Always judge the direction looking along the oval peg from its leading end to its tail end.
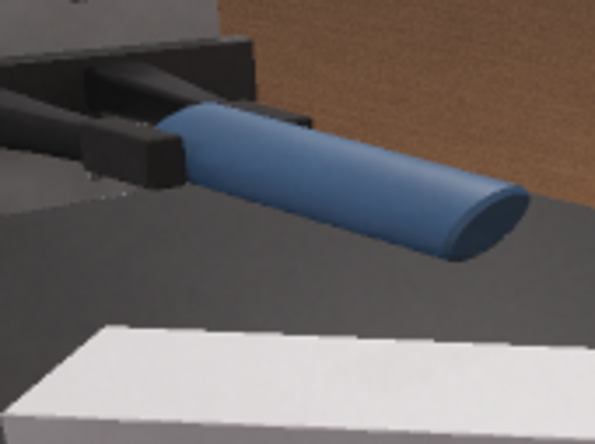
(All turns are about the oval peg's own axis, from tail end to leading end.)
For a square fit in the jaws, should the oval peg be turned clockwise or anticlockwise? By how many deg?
19.9° clockwise

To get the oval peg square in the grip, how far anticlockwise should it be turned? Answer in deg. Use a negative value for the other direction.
-19.9
